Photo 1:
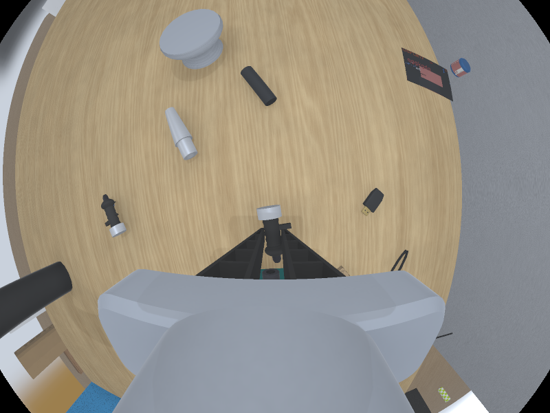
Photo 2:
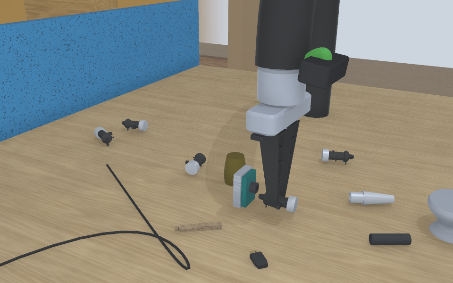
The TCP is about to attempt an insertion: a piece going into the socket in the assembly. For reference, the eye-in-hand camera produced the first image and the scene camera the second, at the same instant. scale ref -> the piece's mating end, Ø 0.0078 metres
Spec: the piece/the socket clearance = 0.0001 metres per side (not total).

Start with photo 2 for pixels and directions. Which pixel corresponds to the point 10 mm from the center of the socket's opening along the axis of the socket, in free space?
(263, 190)
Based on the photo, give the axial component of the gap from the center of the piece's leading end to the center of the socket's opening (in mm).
6.5
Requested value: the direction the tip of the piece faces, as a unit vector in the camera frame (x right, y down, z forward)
[-0.91, -0.18, 0.37]
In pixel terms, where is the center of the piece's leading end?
(258, 196)
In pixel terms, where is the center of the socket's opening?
(256, 188)
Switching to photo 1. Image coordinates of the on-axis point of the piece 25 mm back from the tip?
(273, 235)
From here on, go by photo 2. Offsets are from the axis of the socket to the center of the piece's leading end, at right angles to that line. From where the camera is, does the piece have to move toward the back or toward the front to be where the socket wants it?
back
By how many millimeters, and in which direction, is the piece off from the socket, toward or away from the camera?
1.8 mm toward the camera
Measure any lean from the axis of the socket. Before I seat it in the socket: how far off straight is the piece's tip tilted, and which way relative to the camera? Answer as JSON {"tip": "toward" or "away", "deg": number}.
{"tip": "toward", "deg": 5}
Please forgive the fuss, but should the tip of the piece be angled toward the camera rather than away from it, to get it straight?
No
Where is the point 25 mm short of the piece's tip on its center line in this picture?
(276, 200)
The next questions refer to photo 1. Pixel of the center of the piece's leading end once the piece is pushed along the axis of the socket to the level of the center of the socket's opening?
(277, 268)
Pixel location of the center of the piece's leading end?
(277, 261)
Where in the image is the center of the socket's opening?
(270, 271)
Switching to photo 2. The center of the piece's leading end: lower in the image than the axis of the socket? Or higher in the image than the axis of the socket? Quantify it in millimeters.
9.0 mm lower
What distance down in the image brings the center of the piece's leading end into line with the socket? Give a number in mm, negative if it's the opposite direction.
-9.0
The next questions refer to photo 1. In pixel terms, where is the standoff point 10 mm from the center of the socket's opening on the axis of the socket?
(269, 261)
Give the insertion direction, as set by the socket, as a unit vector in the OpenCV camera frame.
[0.06, 0.99, 0.12]
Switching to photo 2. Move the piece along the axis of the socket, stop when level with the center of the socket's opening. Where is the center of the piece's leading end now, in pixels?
(254, 194)
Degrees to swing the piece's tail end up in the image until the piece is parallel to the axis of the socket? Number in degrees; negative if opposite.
-2
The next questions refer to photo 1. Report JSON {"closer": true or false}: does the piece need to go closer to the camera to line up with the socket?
{"closer": true}
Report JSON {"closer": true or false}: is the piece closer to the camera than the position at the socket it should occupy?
{"closer": false}
